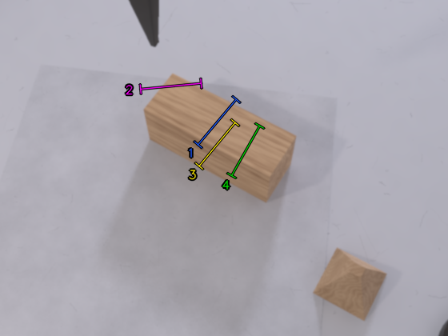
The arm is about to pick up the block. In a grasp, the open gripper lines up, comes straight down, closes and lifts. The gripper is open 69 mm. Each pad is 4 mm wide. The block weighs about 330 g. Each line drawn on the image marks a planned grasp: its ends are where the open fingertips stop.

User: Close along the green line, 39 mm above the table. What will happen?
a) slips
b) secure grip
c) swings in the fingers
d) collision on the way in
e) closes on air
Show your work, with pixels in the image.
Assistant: Open fingertips: [231, 175] and [259, 125]
Way in: clear.
The fingers overlap it by 23 mm from their tips.
Width at the pads: 56 mm
Once gripped, the pads press on it about 5° from head-on.
Weight: about 330 g
Center of mass: [219, 137], 35 mm horizontally from the middle of where it's gripped
The pads can hold that.
Answer: b
